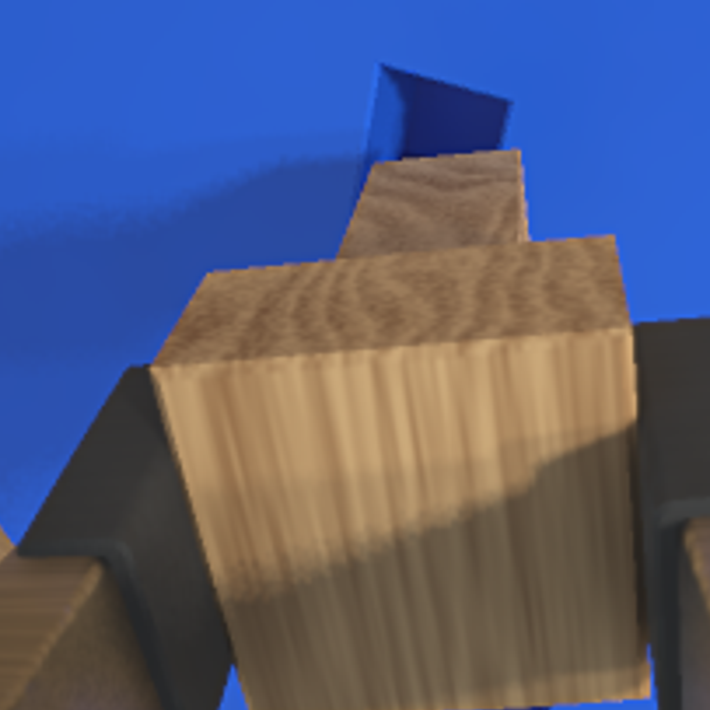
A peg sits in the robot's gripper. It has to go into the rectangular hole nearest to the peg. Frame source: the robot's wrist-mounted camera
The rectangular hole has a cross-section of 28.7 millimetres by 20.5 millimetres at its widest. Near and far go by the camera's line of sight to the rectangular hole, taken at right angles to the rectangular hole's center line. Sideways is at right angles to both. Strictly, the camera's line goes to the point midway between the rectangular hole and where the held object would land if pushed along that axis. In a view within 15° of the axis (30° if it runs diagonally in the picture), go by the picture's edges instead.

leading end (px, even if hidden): (458, 248)
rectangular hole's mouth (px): (426, 166)
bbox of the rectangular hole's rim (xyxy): [352, 67, 507, 259]
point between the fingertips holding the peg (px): (431, 454)
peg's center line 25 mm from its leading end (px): (448, 324)
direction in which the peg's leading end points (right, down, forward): [0.00, -0.43, 0.90]
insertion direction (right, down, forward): [0.21, -0.55, 0.81]
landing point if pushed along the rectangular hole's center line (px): (494, 181)
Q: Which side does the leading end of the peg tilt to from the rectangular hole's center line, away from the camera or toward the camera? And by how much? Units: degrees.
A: 14° away
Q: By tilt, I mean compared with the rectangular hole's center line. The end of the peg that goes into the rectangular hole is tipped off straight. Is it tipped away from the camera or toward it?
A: away
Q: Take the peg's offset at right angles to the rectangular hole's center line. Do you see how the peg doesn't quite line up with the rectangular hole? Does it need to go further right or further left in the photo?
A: It needs to go further left.
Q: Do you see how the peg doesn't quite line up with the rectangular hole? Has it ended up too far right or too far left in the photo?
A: It's ended up too far right.
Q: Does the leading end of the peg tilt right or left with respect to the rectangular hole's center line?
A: left
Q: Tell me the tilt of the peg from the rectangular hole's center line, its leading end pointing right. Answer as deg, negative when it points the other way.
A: -6
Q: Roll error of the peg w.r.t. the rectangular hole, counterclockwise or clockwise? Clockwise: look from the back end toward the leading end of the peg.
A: counterclockwise
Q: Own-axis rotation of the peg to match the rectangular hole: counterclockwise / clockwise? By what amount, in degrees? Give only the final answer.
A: 19° clockwise
